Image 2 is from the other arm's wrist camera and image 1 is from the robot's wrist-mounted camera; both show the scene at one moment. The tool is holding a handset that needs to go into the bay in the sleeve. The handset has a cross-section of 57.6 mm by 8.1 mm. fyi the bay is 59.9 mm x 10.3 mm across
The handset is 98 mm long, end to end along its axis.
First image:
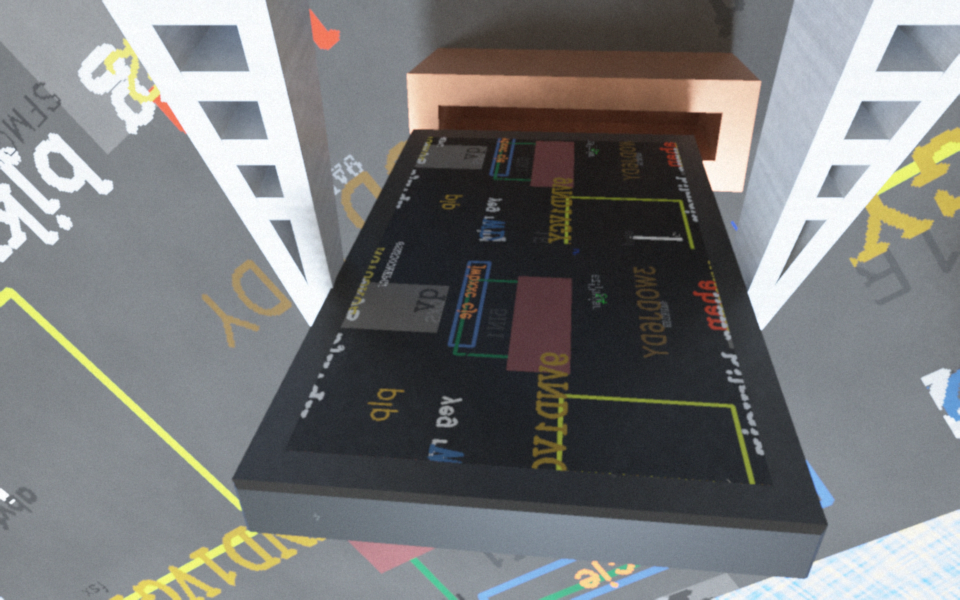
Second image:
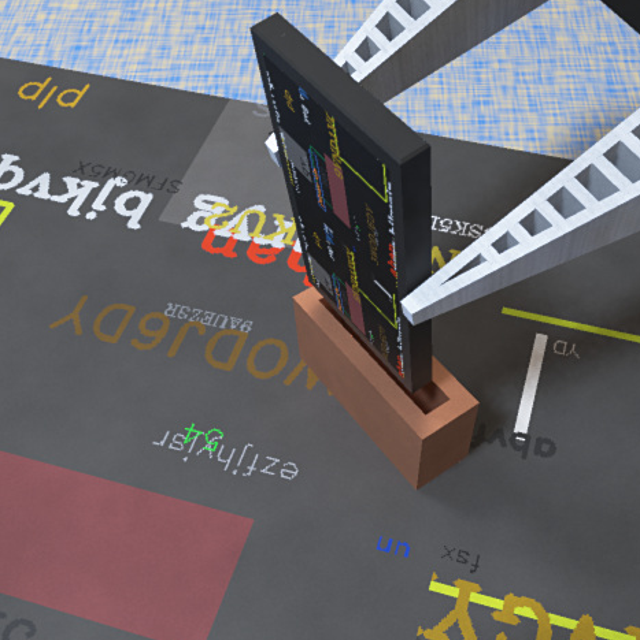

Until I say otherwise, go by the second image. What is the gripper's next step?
Tilt the handset's back end 4° right and 5° to the far side, pivoting on its tip. Shift the handset 5 mm right and 3 mm to the near side. Then slide it straight in.
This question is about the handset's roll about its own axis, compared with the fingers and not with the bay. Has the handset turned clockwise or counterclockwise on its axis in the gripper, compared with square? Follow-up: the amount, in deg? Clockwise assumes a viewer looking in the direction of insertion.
1° counterclockwise
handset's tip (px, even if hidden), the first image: (550, 149)
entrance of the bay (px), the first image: (575, 132)
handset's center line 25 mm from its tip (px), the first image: (545, 202)
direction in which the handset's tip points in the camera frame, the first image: [0.11, -0.56, 0.82]
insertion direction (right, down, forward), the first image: [0.14, -0.46, 0.87]
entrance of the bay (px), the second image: (381, 347)
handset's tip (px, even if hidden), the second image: (367, 329)
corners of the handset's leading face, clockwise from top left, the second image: (311, 282), (327, 272), (429, 380), (412, 392)
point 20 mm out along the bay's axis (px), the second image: (382, 308)
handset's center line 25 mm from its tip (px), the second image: (361, 283)
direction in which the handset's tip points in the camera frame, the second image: [0.09, 0.43, 0.90]
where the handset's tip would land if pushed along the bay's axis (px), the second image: (367, 340)
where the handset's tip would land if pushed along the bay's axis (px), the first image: (551, 141)
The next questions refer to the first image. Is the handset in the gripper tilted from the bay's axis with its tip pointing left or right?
left
